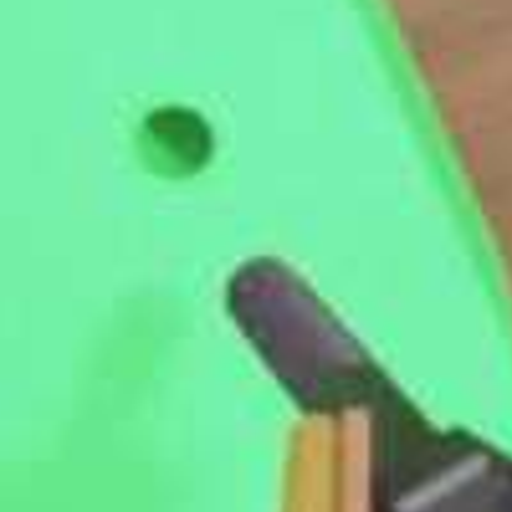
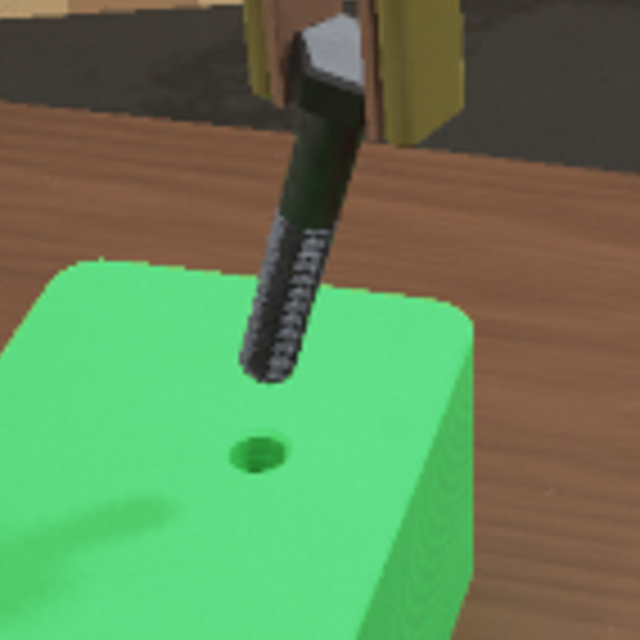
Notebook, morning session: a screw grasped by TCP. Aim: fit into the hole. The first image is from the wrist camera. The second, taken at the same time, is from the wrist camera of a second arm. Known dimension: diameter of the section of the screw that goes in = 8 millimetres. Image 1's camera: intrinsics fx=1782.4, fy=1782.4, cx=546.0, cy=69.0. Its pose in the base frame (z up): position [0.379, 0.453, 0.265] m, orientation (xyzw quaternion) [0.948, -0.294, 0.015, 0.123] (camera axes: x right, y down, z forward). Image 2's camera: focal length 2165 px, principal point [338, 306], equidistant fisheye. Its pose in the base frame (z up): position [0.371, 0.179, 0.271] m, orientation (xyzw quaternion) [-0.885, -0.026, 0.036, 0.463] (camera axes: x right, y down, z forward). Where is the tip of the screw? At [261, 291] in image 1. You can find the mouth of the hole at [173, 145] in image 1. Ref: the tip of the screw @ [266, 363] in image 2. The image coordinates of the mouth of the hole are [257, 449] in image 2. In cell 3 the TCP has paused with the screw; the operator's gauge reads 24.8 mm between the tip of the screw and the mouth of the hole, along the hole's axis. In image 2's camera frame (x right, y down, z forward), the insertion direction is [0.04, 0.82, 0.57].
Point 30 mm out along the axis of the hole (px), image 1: [139, 232]
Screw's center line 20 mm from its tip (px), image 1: [323, 367]
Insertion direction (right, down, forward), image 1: [-0.10, -0.22, 0.97]
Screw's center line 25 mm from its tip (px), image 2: [302, 232]
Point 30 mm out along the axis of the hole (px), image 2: [243, 278]
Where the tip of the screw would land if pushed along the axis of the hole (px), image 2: [277, 506]
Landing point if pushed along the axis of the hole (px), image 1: [273, 213]
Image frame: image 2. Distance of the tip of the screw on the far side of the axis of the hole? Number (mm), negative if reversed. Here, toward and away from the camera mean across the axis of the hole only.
-13.0
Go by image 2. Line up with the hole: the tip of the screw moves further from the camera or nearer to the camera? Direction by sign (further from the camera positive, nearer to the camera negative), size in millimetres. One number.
13.0
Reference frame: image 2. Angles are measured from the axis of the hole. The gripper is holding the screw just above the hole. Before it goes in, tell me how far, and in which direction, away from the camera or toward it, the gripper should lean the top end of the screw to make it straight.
13 degrees, away from the camera
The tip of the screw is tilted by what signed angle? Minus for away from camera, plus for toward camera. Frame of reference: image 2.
-13°
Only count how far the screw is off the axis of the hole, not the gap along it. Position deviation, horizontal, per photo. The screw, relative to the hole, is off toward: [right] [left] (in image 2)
Right
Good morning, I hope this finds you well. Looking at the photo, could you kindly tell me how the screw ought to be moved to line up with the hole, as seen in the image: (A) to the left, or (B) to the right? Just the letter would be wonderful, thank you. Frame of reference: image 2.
A
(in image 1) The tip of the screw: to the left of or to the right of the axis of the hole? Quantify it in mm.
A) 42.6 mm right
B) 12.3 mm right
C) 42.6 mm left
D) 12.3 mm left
B
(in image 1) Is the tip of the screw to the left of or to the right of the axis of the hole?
Right
